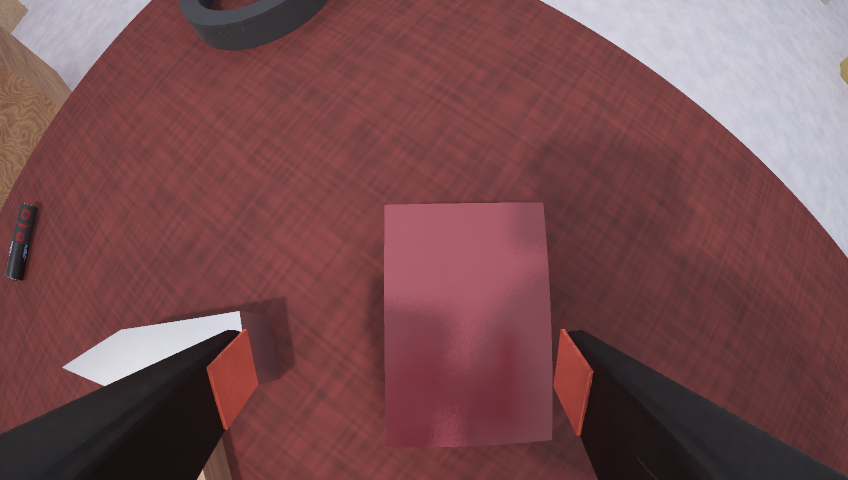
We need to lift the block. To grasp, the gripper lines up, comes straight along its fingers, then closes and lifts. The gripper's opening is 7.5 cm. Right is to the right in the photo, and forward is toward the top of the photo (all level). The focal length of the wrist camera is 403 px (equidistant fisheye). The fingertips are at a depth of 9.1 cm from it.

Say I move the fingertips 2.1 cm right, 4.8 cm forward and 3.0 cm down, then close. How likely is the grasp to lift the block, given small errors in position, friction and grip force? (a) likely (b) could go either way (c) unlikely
c

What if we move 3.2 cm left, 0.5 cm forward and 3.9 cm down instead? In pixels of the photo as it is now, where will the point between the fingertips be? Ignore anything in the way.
[316, 336]

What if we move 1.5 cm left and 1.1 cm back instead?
[337, 405]

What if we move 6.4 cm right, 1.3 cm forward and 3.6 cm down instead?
[596, 308]

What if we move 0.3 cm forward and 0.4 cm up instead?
[399, 354]

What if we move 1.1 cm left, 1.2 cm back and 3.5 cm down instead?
[374, 389]

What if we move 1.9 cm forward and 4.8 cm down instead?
[411, 297]

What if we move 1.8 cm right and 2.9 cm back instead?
[474, 477]
